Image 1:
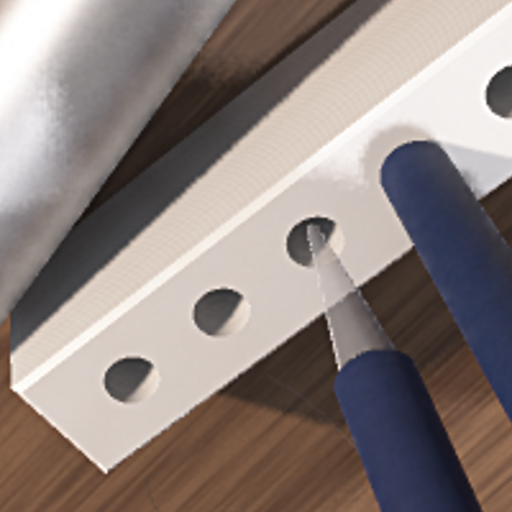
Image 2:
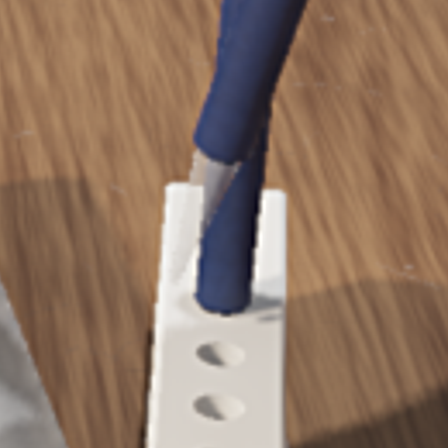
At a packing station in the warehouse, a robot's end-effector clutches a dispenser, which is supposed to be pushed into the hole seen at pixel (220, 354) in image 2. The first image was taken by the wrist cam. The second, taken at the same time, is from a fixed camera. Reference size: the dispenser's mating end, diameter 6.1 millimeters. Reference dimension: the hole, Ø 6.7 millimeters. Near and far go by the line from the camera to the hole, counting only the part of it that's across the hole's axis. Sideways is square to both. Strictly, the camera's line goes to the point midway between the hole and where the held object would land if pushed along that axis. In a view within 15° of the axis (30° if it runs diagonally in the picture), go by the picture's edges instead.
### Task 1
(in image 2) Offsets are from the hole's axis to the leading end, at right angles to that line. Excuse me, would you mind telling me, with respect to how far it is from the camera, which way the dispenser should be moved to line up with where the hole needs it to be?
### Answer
Nearer the camera
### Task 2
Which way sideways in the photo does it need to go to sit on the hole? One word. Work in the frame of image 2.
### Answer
right
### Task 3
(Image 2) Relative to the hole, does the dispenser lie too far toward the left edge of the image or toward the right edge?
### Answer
It lies too far toward the left edge.
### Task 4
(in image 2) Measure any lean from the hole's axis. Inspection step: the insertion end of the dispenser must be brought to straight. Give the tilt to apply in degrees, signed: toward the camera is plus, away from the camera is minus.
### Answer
4°
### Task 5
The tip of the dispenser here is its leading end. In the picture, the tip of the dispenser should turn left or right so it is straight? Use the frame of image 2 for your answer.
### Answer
right
